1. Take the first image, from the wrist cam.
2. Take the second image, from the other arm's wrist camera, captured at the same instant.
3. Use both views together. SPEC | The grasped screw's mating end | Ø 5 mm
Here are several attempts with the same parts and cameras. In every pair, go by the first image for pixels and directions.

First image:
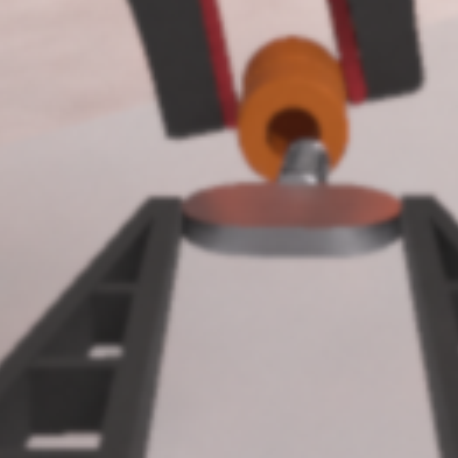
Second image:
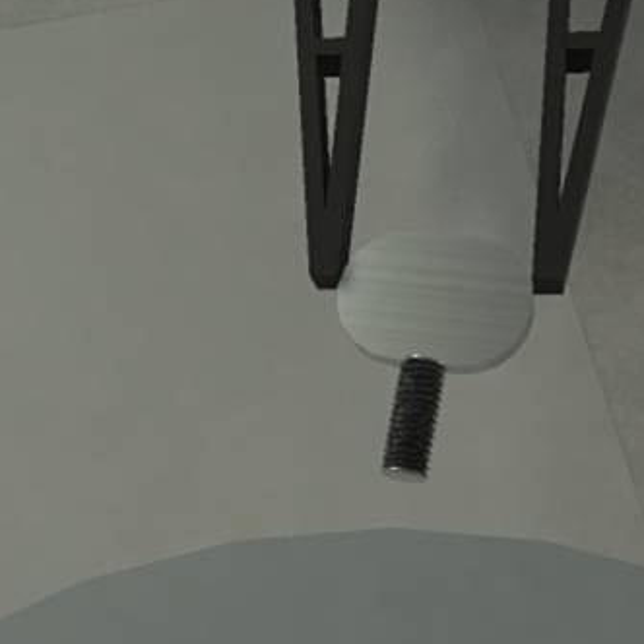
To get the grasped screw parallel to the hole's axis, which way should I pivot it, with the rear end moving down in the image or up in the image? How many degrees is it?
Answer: Up, 0.6 deg
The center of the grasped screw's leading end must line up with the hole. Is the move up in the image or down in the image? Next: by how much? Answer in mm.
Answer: Down, 0.2 mm
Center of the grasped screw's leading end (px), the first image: [307, 163]
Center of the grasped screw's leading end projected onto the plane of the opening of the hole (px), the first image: [306, 131]
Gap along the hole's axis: 12.9 mm

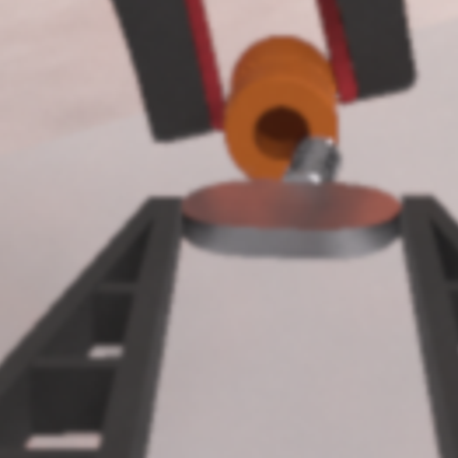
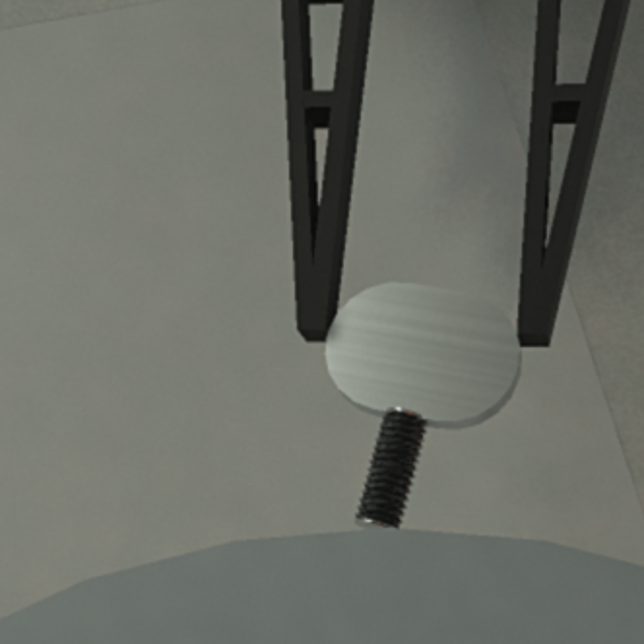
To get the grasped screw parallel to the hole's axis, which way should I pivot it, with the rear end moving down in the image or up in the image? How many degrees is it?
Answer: Up, 2.3 deg
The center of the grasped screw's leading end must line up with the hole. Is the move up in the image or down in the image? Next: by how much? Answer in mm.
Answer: Up, 0.8 mm
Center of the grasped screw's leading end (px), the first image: [319, 159]
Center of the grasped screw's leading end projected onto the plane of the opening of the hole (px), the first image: [318, 140]
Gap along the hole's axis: 7.7 mm

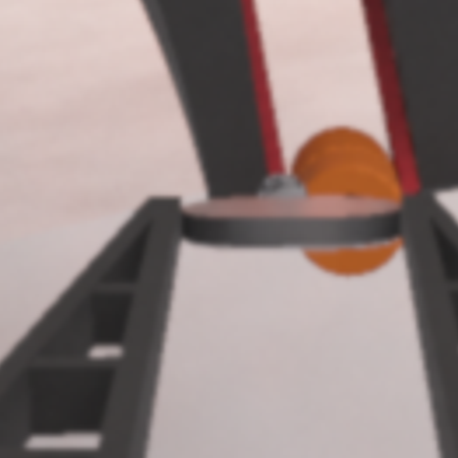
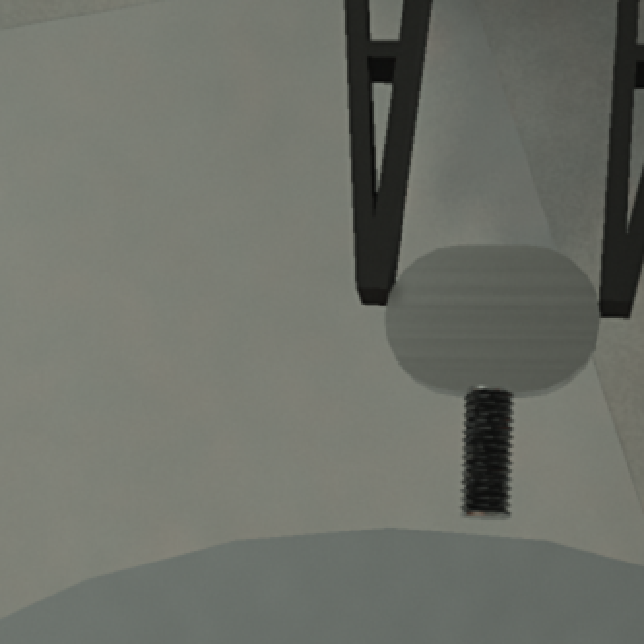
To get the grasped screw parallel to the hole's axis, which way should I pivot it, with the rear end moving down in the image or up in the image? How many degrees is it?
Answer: Down, 5.7 deg
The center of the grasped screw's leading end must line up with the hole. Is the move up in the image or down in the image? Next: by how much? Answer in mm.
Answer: Down, 4.7 mm
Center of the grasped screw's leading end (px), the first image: [282, 197]
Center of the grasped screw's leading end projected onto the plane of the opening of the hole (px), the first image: [281, 179]
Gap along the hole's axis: 8.5 mm
